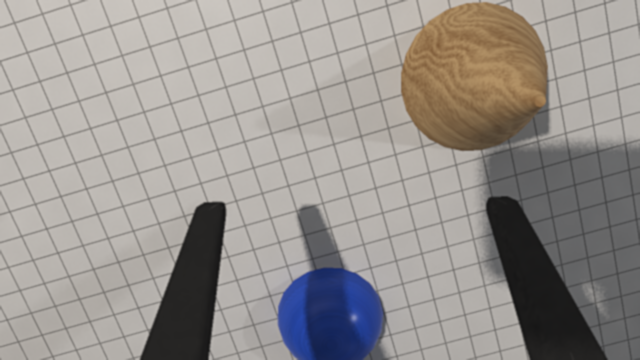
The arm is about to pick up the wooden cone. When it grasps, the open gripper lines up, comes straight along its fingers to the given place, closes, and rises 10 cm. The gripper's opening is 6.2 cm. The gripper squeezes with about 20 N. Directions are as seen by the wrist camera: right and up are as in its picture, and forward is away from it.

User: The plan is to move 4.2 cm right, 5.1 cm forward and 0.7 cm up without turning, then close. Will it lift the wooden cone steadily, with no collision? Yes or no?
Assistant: No

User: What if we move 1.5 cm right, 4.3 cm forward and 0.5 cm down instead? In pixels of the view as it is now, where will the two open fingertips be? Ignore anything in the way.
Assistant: (295, 215) and (491, 211)

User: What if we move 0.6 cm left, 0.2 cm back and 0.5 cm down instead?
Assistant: (197, 228) and (462, 223)
